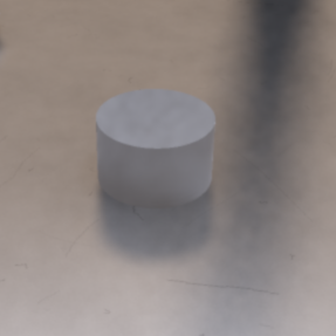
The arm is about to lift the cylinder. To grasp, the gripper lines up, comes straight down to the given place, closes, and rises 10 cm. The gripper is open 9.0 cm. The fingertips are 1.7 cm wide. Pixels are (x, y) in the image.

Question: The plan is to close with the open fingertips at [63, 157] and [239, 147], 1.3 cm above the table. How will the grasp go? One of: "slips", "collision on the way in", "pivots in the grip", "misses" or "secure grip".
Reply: secure grip
